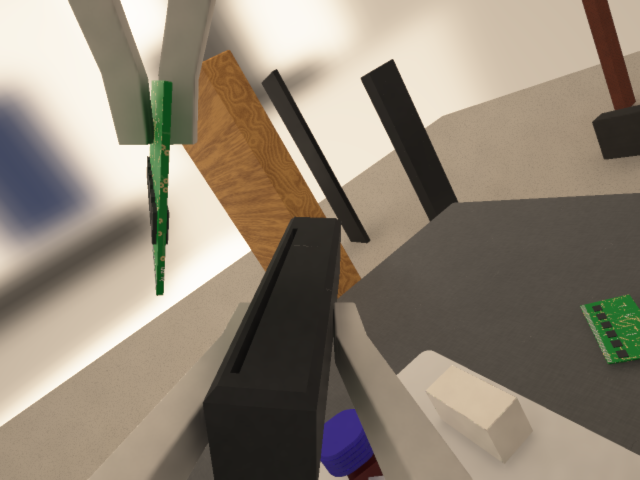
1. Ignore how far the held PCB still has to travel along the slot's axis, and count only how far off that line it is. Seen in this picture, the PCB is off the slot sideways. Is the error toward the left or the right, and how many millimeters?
Toward the left, 36.6 mm
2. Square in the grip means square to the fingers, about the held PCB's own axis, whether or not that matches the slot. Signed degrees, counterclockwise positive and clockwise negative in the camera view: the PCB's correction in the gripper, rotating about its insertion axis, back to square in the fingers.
-12°
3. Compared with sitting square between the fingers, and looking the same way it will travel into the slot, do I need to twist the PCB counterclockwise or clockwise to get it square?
clockwise
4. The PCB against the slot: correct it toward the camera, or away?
toward the camera
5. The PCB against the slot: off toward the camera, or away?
away
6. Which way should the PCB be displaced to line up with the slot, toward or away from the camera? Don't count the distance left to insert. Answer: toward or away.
toward
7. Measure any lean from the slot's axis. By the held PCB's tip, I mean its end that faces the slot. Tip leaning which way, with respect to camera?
Toward the camera.
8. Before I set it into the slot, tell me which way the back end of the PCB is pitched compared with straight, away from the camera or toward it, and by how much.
Away from the camera by 2°
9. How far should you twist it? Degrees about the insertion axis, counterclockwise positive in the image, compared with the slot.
-28
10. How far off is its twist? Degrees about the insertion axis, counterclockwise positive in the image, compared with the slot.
+28
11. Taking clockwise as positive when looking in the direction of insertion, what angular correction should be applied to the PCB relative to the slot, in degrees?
28°
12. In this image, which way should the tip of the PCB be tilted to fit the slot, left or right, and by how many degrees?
Right, 10 degrees
